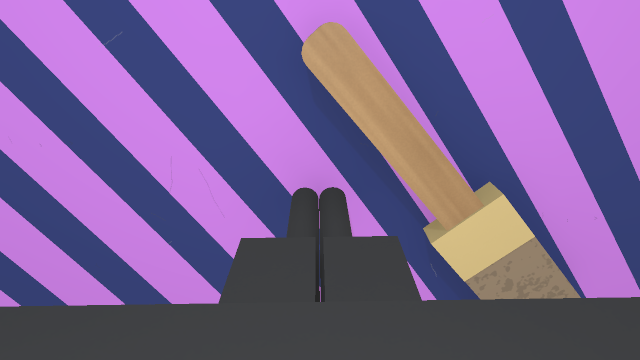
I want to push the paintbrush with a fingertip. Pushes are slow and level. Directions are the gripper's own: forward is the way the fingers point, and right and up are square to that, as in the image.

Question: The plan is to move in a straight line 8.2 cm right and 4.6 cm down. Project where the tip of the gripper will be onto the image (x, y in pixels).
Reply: (495, 288)

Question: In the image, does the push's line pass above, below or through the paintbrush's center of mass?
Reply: Below it

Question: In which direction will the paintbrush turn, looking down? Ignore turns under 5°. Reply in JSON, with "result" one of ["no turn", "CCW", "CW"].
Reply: {"result": "CCW"}

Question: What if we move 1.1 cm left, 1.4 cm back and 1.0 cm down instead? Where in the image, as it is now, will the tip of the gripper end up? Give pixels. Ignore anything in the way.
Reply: (290, 241)
